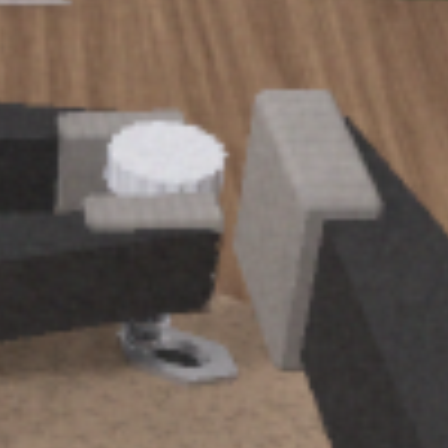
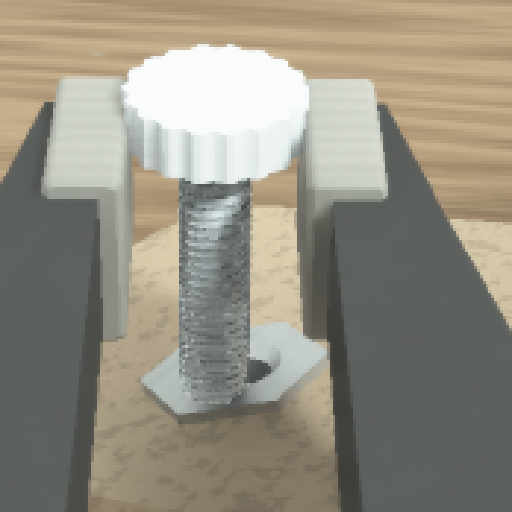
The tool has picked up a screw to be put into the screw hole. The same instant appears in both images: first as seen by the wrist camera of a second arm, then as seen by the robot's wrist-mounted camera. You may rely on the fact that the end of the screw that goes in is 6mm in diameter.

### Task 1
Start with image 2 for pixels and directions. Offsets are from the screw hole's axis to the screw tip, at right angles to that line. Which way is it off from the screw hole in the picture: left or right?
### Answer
Left
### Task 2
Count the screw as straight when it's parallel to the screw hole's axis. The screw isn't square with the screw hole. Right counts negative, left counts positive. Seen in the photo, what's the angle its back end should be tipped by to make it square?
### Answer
11°
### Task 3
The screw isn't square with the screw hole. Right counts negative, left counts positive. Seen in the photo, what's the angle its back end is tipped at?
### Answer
-11°
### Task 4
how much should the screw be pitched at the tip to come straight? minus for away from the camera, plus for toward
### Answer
+11°
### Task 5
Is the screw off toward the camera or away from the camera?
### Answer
toward the camera
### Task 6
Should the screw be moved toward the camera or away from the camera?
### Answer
away from the camera
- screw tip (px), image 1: (144, 338)
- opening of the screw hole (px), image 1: (177, 352)
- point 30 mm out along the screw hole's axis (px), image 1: (231, 138)
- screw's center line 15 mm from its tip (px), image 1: (156, 244)
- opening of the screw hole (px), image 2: (233, 366)
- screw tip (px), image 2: (214, 383)
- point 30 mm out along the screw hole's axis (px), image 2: (158, 48)
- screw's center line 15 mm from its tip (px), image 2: (215, 238)
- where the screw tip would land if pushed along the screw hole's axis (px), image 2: (216, 392)
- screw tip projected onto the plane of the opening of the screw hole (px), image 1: (143, 344)
